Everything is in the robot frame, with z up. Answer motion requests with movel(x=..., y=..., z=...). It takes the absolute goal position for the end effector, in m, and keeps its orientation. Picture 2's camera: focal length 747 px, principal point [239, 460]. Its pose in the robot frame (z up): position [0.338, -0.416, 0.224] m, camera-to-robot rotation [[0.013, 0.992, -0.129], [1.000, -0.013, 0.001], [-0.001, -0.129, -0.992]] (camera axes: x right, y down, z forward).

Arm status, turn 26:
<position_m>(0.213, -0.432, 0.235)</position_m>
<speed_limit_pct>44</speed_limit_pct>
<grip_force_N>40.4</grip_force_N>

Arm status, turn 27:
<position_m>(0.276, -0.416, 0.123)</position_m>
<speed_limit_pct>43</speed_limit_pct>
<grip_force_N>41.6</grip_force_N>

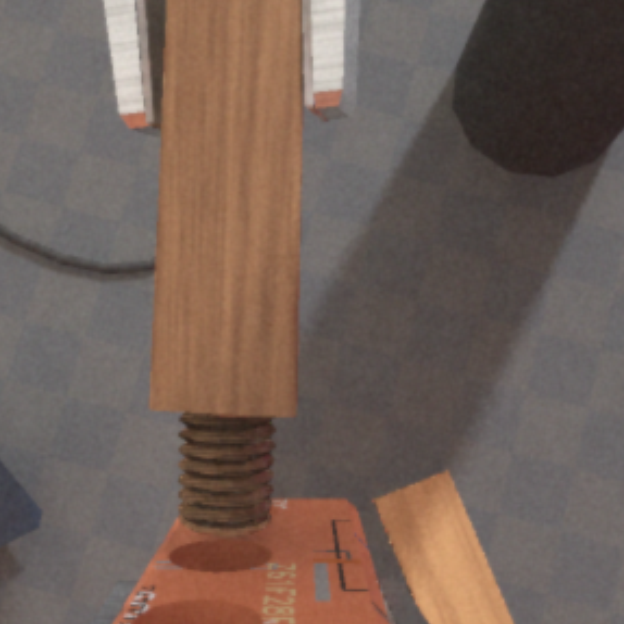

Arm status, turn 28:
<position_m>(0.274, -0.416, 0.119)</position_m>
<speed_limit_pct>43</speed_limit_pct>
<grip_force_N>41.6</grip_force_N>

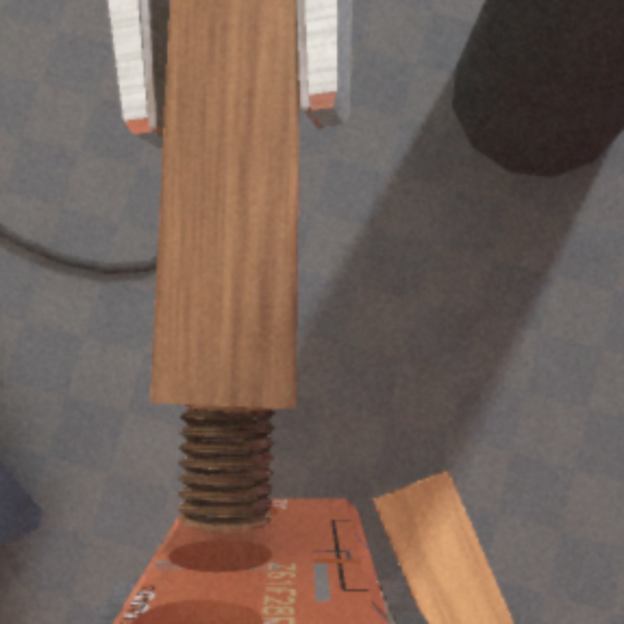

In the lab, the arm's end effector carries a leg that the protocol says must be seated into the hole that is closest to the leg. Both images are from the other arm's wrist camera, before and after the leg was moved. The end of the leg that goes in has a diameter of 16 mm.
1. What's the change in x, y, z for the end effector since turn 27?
(-0.002, 0.000, -0.004)
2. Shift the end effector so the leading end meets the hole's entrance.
movel(x=0.280, y=-0.417, z=0.120)
